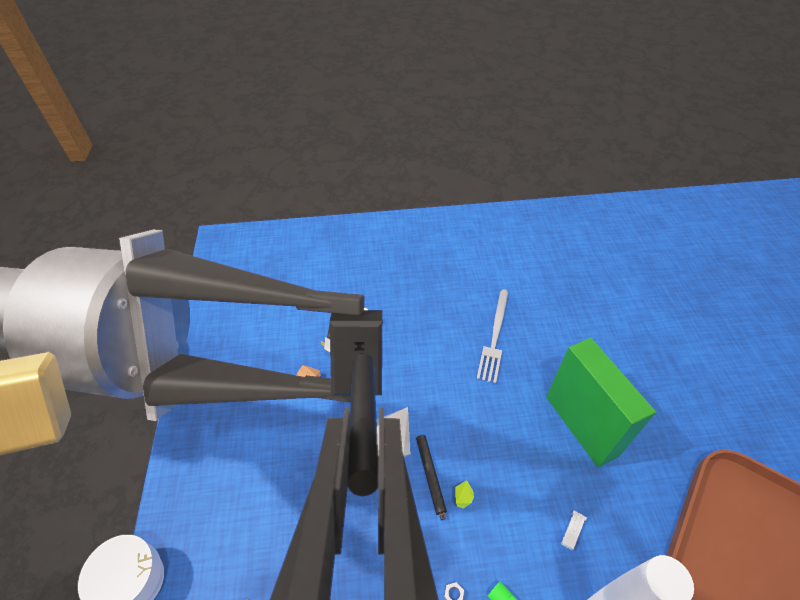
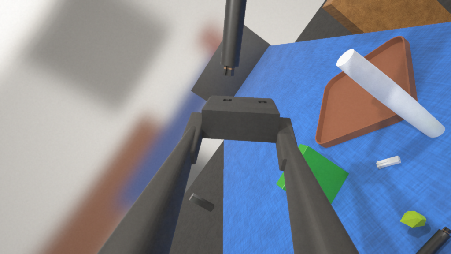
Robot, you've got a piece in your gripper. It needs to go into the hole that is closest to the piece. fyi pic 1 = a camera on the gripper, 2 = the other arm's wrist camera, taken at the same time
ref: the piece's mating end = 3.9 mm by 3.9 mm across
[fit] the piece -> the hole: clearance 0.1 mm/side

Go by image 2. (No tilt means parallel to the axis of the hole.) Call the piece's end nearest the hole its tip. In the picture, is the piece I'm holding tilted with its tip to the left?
Yes
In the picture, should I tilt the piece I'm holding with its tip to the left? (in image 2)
No
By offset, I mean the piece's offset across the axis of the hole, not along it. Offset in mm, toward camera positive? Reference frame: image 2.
-1.9 mm
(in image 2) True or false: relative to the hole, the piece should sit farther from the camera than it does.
False
